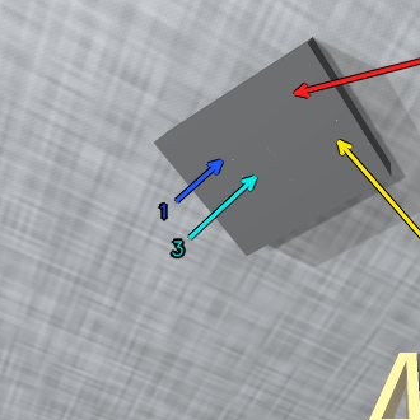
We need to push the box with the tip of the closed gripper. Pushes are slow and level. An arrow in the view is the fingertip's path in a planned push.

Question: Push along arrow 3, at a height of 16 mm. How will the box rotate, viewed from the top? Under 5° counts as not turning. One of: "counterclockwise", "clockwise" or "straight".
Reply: straight
